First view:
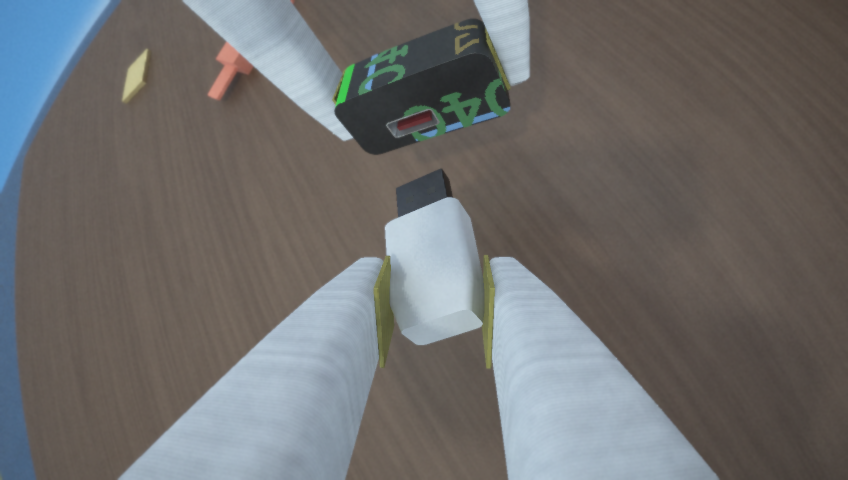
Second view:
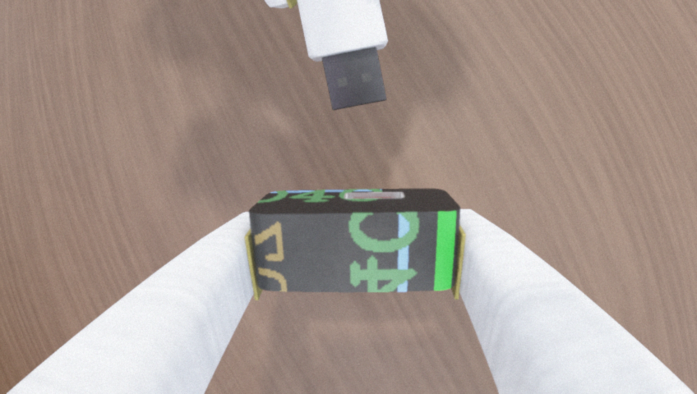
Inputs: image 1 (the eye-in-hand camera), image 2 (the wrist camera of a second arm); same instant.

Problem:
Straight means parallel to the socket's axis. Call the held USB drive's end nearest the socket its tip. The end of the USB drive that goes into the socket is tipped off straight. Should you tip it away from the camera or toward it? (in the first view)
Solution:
toward
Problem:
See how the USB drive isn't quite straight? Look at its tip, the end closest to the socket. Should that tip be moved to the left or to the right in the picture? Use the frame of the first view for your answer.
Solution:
Right
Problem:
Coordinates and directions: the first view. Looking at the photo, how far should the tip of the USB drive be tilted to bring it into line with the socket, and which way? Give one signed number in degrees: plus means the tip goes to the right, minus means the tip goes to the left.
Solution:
7°
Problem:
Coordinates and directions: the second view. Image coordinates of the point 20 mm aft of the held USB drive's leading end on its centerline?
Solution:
[342, 18]
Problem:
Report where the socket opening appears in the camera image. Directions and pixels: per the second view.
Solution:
[374, 195]
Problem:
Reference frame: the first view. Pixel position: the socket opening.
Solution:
[412, 123]
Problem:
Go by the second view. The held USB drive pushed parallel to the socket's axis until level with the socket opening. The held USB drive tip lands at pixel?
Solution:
[361, 193]
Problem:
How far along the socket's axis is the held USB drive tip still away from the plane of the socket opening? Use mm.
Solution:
20 mm
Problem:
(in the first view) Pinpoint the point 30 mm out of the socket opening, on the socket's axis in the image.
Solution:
[405, 216]
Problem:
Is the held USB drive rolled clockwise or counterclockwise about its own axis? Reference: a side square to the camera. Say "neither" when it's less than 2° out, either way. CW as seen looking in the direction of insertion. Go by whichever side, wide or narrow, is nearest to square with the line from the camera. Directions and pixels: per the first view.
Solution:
Counterclockwise
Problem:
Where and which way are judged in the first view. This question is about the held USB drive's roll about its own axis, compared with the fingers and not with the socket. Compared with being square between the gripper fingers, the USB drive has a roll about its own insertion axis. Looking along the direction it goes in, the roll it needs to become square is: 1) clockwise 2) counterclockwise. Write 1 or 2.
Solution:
1
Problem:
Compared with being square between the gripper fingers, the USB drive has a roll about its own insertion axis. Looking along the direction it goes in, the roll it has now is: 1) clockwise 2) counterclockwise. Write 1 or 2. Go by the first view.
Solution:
2
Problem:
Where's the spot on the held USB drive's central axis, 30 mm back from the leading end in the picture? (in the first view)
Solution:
[437, 293]
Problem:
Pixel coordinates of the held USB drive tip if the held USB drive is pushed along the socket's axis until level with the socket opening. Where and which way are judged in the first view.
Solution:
[425, 125]
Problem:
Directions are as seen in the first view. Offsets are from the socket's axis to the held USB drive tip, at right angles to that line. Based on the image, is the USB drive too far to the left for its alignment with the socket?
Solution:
No
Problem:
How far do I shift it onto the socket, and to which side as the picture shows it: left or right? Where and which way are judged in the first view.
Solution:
3 mm to the left
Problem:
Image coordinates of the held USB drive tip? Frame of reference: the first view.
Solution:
[422, 183]
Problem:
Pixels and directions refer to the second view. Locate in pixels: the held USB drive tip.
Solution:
[359, 105]
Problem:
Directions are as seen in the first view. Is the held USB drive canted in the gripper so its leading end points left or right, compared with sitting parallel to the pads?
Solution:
Left
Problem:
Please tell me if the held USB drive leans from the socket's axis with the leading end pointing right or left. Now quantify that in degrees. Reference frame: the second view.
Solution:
Right, 10°
